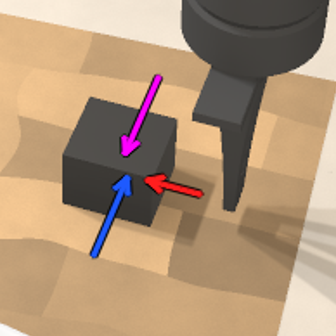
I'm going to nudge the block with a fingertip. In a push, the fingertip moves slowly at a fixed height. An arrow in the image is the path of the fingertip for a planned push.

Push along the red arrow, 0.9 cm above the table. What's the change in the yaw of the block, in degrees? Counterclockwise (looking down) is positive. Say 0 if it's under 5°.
0
